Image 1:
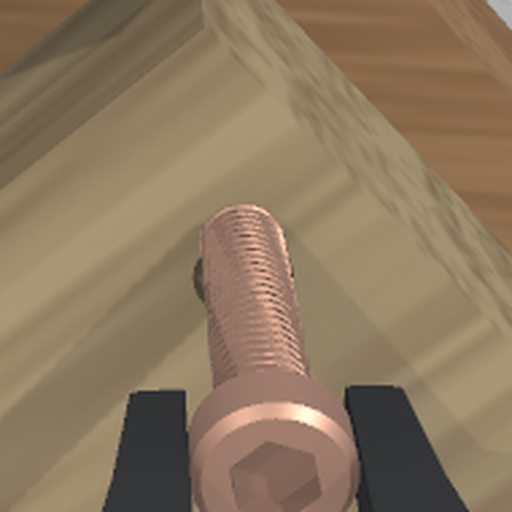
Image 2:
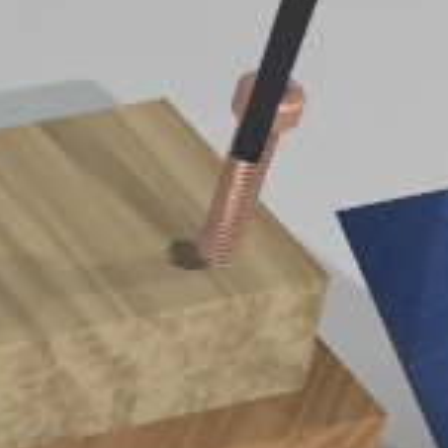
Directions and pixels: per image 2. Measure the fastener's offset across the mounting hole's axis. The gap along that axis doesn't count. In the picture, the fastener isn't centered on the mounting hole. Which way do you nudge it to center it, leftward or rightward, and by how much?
Leftward, 5.0 mm
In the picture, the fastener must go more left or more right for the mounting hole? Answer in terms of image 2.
More left
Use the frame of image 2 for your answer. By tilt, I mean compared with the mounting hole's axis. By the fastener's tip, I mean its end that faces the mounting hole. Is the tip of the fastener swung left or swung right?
It's swung left.
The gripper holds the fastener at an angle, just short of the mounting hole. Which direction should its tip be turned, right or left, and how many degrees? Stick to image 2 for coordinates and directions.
Right, 5.3 degrees
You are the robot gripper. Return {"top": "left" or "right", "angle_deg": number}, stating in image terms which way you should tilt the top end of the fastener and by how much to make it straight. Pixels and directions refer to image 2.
{"top": "left", "angle_deg": 5.3}
